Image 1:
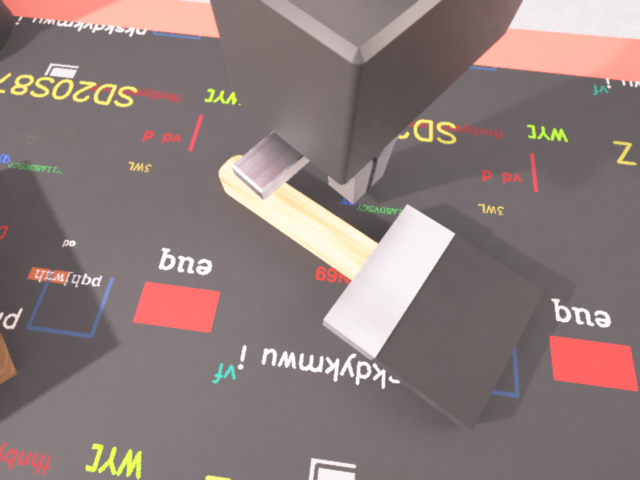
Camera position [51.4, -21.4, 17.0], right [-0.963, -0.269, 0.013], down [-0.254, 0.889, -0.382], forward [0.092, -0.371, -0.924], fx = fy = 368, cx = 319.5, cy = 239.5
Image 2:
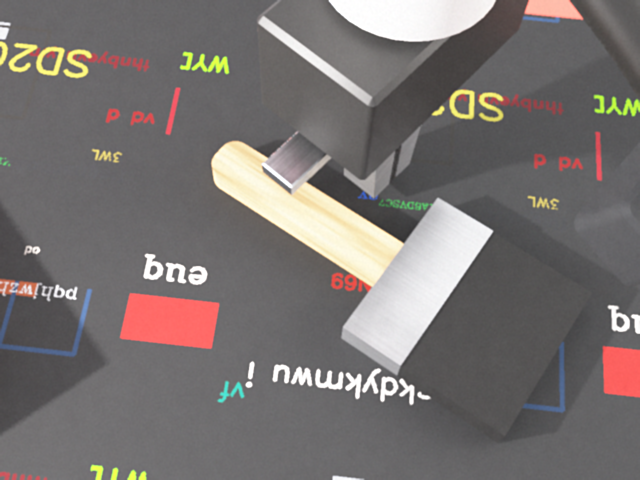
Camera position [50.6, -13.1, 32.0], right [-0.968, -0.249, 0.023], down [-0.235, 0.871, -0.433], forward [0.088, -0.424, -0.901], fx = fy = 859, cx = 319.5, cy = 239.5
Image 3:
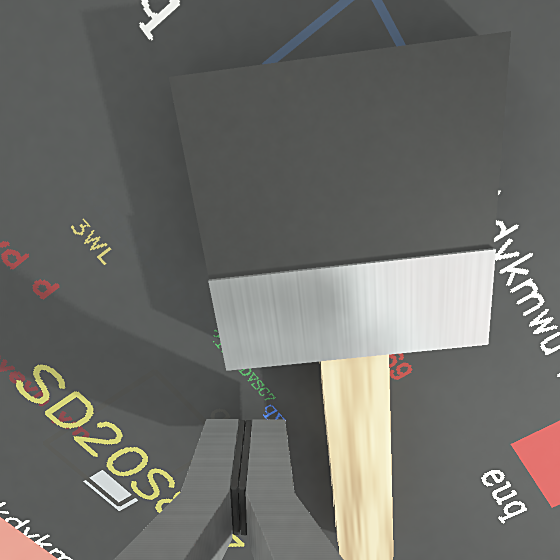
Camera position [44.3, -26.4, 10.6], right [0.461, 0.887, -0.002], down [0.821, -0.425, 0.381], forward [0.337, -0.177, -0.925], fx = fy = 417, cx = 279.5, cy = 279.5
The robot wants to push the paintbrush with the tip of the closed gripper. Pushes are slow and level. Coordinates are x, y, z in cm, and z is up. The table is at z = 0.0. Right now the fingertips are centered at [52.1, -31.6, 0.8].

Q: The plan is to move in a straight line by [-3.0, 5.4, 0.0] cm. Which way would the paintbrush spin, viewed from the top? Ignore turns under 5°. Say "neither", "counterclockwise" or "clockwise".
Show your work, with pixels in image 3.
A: The push goes from [246, 441] to [372, 283].
In image 3, it goes mostly up.
The center of mass is at [349, 308].
The push's line passes through the center of mass.
Pushing up, through the center of mass, slides it with almost no turn.
Answer: neither
